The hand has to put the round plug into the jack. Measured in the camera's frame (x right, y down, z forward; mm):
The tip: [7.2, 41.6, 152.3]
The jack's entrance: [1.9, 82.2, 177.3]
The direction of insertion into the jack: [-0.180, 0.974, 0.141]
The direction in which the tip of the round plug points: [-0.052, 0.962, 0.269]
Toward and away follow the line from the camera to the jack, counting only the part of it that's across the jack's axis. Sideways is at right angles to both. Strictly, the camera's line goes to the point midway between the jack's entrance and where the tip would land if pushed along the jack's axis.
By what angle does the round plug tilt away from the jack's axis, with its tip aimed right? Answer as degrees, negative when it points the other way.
+6

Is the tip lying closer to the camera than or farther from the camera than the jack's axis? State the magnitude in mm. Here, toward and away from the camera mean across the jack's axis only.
19 mm closer

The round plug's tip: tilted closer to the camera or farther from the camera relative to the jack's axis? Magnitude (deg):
8° farther
